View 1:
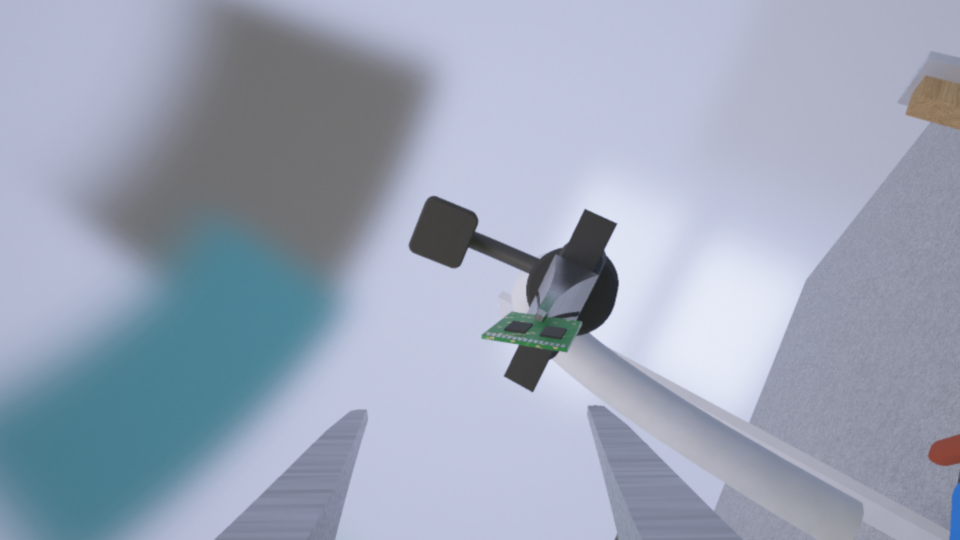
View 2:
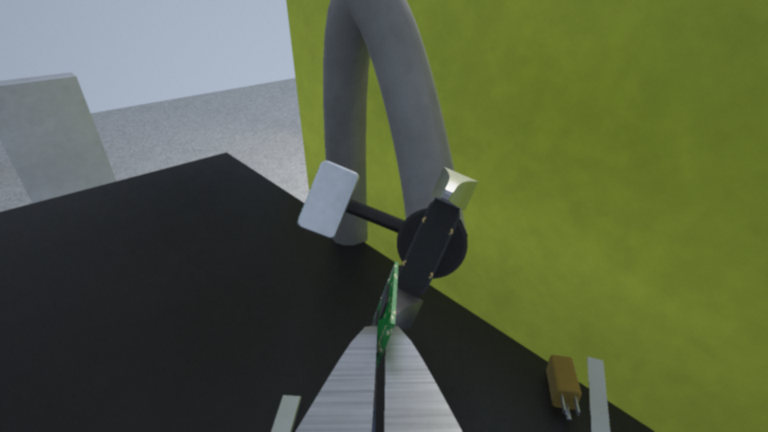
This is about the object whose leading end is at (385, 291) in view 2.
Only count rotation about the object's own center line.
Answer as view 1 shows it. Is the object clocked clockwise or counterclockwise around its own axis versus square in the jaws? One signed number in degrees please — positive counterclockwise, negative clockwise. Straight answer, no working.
19.8

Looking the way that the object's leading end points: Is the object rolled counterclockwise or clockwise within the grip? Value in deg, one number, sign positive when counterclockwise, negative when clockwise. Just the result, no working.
-19.8
